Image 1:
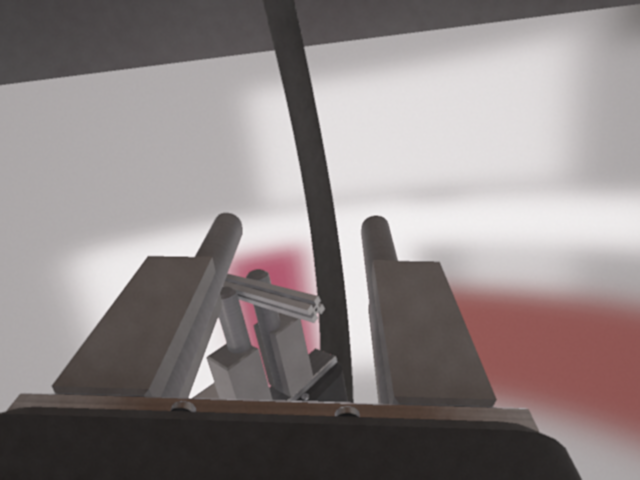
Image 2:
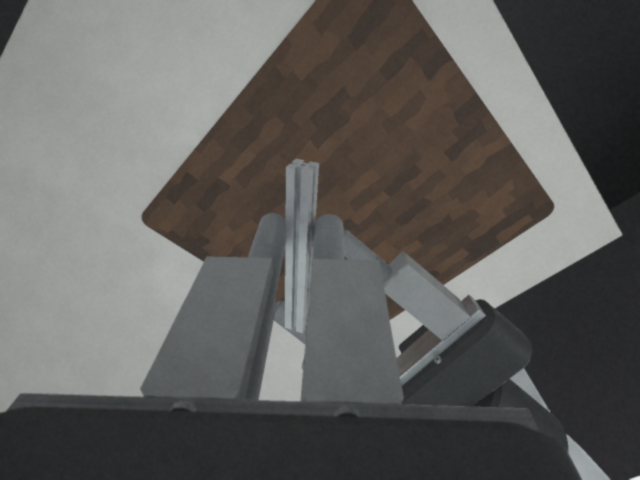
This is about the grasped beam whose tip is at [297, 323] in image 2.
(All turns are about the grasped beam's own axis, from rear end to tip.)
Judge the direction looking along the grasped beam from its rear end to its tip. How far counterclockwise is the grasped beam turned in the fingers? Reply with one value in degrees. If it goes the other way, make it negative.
-18
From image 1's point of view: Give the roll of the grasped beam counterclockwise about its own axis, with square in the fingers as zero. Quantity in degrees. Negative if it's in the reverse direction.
18
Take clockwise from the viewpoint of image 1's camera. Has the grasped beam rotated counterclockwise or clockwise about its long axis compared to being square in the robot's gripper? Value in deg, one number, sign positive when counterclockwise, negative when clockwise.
18
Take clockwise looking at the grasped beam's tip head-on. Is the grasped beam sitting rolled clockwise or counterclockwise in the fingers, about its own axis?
Counterclockwise
